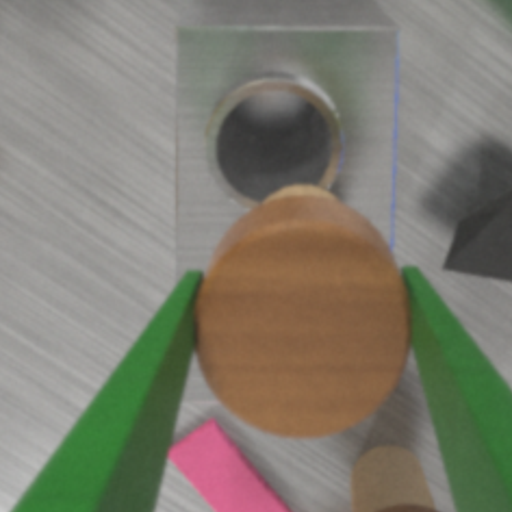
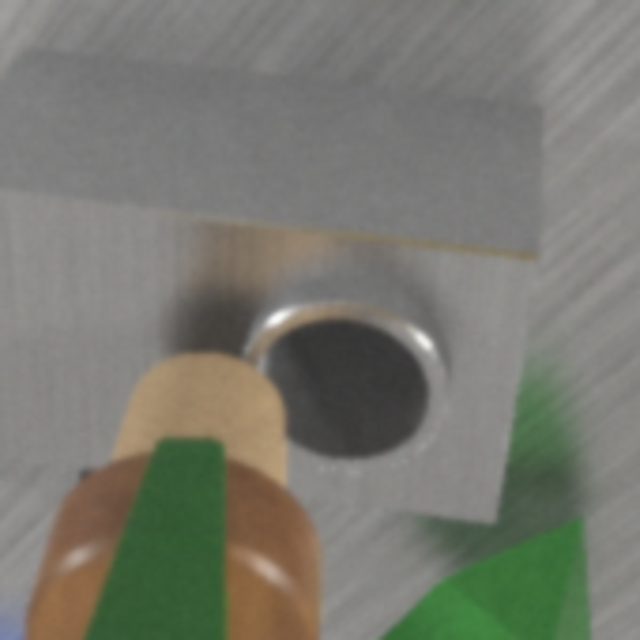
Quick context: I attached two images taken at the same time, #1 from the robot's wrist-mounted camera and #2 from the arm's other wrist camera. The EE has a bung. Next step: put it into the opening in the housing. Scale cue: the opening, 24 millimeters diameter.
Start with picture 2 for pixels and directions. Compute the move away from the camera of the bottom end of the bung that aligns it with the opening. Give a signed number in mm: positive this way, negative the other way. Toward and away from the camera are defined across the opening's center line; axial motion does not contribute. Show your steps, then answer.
Picture 2: leading end at (206, 418), opening at (342, 391)
Picture 1: leading end at (302, 238), opening at (274, 147)
Let g be the gap along the axis, d the offset away from picture 2's camera, and s the offset to the right in picture 2
s ≈ -17.0 mm
In picture 2 it looks 7.6 mm out along the axis: 0.6 g + 0.8 d + 0.06 s = 7.6
In picture 1 it looks 5.0 mm across the axis (right is positive): 0.98 d + 0.22 s = 5.0
Solving: g = 2.5 mm, d = 8.9 mm
So: -8.9
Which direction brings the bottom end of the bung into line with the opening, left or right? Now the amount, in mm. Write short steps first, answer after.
Leading end at (206, 418), opening at (342, 391)
Gap along the axis ≈ 2.4 mm
Pushed straight in, it lands at (210, 408)
Its miss has a component of 122.8 px left
Scale that way ≈ 7.23 px/mm
Offset = 122.8 / 7.23 = 17.0 mm
So: 17.0 mm right
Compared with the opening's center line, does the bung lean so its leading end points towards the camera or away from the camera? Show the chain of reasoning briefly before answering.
Leading end at (206, 418)
10 mm back along its center line: (200, 462)
If it were straight, that would be at (191, 464)
The difference has a component of 3.6 px towards the camera
At about 5.71 px/mm, that's 3.6 / 5.71 = 0.6 mm
Its tail end leans asin(0.6 / 10) = 3° that way, so its leading end points away from the camera
So: Away
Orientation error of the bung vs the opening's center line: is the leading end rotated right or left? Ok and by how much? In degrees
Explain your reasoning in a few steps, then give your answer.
Leading end at (206, 418)
10 mm back along its center line: (200, 462)
If it were straight, that would be at (191, 464)
The difference has a component of 8.1 px right
At about 7.55 px/mm, that's 8.1 / 7.55 = 1.1 mm
Its tail end leans asin(1.1 / 10) = 6° that way, so its leading end points left
So: 6° left
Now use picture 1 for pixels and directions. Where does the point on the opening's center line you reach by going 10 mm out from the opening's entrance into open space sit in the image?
(274, 164)
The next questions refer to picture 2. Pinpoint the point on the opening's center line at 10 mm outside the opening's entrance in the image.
(332, 436)
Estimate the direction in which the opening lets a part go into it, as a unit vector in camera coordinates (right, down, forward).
[0.14, -0.55, 0.82]
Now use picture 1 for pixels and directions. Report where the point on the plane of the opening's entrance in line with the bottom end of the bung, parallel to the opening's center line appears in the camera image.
(301, 233)
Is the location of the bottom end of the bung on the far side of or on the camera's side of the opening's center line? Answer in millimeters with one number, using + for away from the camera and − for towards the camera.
+18.7
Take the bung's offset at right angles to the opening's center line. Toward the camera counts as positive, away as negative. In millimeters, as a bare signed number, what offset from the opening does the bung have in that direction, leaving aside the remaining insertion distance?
-18.7
